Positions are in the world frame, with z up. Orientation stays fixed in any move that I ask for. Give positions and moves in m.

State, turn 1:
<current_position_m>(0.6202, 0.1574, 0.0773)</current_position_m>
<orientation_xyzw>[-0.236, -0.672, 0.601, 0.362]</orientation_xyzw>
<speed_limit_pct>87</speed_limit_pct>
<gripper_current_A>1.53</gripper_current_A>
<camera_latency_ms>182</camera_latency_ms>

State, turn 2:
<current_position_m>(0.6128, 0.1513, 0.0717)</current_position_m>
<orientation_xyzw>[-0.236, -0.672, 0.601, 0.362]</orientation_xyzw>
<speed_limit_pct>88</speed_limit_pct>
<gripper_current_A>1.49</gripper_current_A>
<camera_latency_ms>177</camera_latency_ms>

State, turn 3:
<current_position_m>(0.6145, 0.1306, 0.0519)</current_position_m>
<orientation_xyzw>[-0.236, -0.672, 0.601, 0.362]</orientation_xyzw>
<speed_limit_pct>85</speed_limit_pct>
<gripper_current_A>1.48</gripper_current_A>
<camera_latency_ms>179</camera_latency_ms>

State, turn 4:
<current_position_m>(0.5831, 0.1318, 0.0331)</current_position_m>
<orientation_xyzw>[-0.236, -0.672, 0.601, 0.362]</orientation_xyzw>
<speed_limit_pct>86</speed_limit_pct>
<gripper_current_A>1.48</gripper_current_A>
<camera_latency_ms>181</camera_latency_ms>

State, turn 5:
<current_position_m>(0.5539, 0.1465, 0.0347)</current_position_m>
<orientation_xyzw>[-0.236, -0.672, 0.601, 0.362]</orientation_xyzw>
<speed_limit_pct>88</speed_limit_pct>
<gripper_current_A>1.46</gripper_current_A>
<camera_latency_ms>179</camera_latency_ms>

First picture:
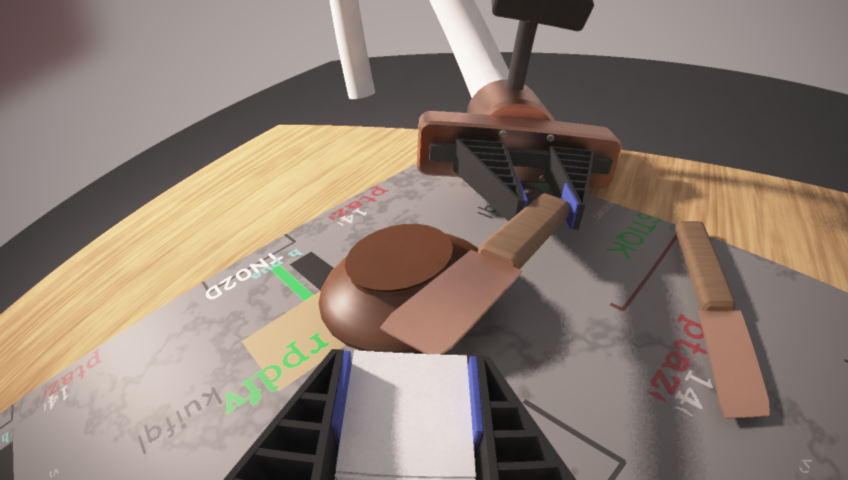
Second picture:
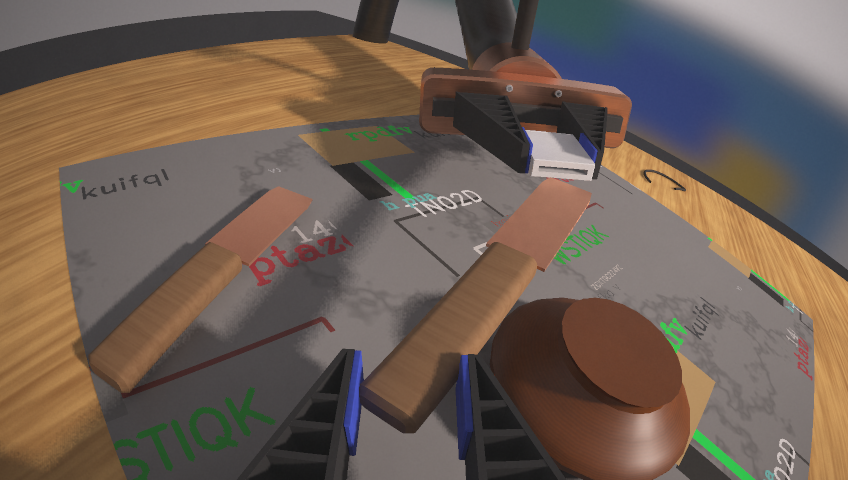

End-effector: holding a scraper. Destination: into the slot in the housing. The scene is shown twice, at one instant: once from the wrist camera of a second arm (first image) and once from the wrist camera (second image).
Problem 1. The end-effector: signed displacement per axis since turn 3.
(-0.0606, 0.0159, -0.0172)
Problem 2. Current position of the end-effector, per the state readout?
(0.5539, 0.1465, 0.0347)
